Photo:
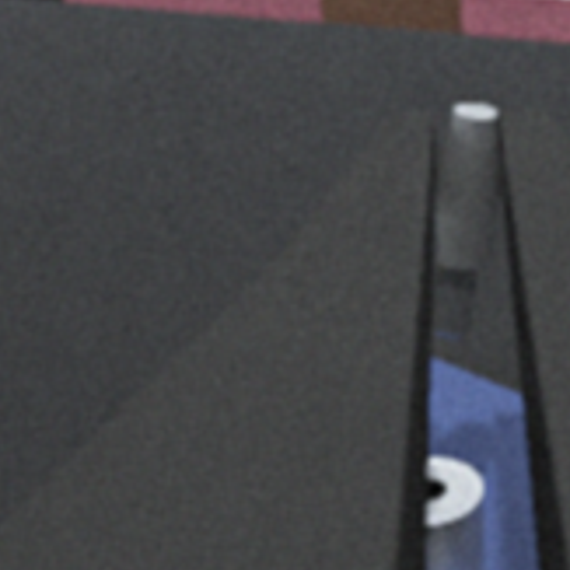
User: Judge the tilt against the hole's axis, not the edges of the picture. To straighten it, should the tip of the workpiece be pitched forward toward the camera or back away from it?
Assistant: The tip should be pitched forward toward the camera.

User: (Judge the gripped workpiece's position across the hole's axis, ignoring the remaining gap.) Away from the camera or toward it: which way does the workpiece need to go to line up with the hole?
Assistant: toward

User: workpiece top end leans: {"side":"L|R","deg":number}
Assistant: {"side":"R","deg":8}

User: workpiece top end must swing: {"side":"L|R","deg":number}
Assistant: {"side":"L","deg":8}

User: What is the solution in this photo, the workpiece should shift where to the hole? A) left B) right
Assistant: A

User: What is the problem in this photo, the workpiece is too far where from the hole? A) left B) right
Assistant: B

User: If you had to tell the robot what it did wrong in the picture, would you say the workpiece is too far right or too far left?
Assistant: I'd say it's too far right.
